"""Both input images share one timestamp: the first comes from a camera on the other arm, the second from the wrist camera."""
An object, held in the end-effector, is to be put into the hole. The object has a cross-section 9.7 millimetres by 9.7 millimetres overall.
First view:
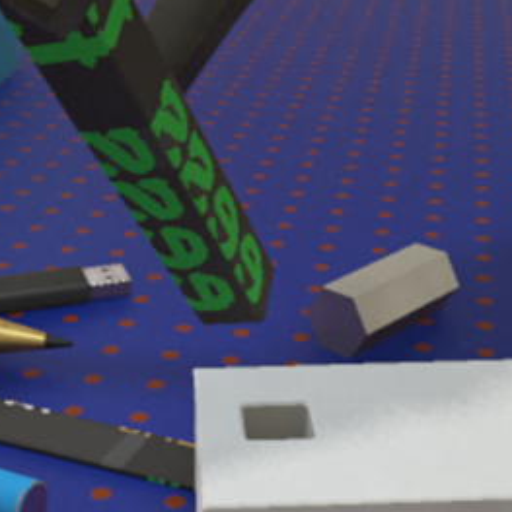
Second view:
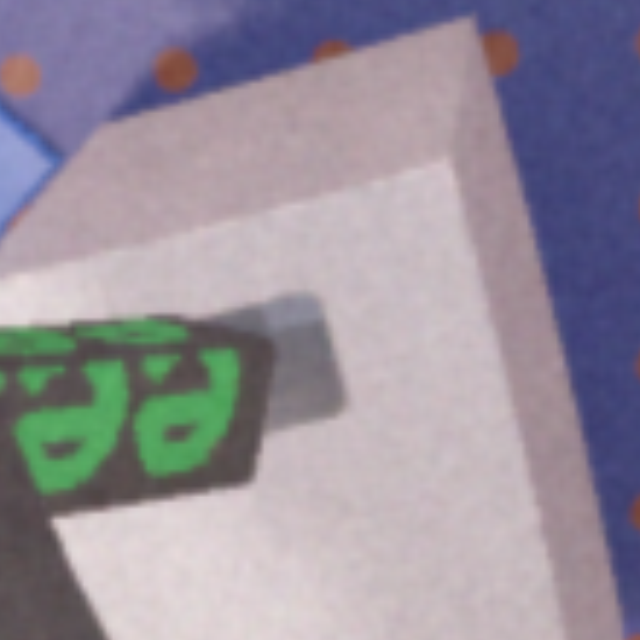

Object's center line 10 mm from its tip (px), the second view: [102, 412]
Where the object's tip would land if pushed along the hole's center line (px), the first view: [237, 419]
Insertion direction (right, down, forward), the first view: [0.01, 0.91, 0.41]
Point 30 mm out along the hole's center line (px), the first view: [281, 230]
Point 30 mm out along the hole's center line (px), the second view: [197, 546]
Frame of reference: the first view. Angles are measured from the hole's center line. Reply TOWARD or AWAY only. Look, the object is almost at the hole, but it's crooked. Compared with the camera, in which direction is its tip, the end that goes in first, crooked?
AWAY
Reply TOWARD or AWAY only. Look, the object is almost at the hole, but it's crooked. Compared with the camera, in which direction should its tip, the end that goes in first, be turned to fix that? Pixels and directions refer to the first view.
TOWARD
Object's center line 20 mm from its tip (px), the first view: [186, 207]
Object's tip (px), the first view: [237, 294]
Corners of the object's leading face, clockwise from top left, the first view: [211, 268], [275, 264], [264, 322], [199, 325]
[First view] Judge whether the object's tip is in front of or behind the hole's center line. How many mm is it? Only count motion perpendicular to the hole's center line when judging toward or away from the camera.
0 mm
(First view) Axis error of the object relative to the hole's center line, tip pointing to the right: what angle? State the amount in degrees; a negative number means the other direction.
18
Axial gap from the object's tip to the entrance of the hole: 20 mm
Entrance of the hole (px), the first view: [277, 420]
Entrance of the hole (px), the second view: [268, 370]
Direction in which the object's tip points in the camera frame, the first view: [0.34, 0.56, 0.75]
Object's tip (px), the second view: [208, 398]
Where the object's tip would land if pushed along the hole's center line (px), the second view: [254, 295]
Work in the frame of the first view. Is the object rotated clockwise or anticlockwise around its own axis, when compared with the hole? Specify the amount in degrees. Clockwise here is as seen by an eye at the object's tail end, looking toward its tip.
Clockwise, 19 degrees
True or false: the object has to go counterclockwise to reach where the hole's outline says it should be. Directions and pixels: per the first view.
True.
